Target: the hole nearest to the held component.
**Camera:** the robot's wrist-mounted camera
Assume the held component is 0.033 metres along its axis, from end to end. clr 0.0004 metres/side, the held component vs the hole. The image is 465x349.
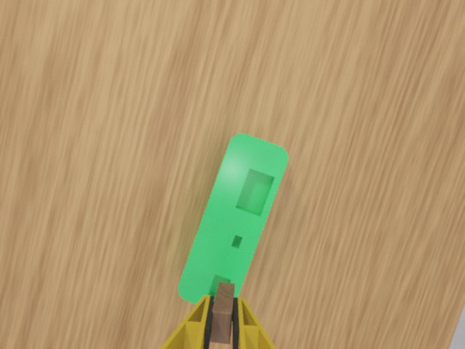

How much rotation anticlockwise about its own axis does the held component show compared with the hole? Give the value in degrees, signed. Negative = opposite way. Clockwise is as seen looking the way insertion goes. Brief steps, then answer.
Across its tip, its midline runs from (219, 294) to (233, 295)
Matched to the hole, that would run from (219, 292) to (233, 297)
So it's rolled about 16° anticlockwise
Answer: +16
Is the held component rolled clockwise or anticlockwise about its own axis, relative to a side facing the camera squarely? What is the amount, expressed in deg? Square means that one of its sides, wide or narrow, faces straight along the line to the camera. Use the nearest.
Anticlockwise, 6 degrees
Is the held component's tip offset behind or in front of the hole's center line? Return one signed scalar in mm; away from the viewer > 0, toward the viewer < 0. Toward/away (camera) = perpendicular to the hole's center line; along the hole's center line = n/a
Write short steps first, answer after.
Tip at (226, 294), hole at (219, 290)
Gap along the axis ≈ 18.3 mm
Pushed straight in, it lands at (227, 281)
Its miss has a component of 9.5 px toward the viewer
Scale that way ≈ 1.32 px/mm
Offset = 9.5 / 1.32 = 7.2 mm
Answer: -7.2
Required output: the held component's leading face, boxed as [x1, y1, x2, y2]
[218, 282, 234, 307]
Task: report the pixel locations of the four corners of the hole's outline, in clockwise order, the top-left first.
(216, 276), (230, 281), (222, 303), (208, 298)
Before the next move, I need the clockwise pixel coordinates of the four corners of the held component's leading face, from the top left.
(220, 282), (234, 283), (232, 307), (218, 305)
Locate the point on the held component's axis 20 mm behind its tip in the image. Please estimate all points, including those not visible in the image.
(223, 313)
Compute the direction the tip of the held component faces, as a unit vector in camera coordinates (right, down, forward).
[0.08, -0.03, 1.00]
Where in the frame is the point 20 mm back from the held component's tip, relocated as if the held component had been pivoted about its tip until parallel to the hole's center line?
(224, 313)
